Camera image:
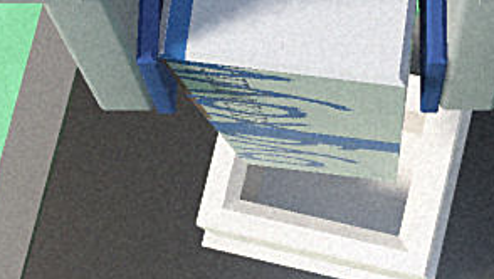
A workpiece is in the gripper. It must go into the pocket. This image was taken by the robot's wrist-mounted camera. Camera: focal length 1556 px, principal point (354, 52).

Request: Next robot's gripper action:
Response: Roll the workpiece 6 degrees clockwise, as seen from its back end. Then push it straight in.
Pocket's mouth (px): (333, 155)
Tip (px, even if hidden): (327, 119)
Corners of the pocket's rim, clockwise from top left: (268, 76), (427, 112), (399, 235), (238, 198)
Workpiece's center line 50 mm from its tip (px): (309, 49)
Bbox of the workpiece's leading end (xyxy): [250, 62, 404, 177]
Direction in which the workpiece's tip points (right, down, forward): [0.02, 0.18, 0.98]
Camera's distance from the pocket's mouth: 22.8 cm
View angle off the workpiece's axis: 8 degrees
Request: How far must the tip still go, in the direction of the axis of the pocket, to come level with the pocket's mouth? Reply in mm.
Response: Hard to tell from nearly end-on: about 28 to 52 mm. A look from the side would help.
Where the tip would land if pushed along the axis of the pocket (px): (334, 148)
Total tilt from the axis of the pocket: 0 degrees
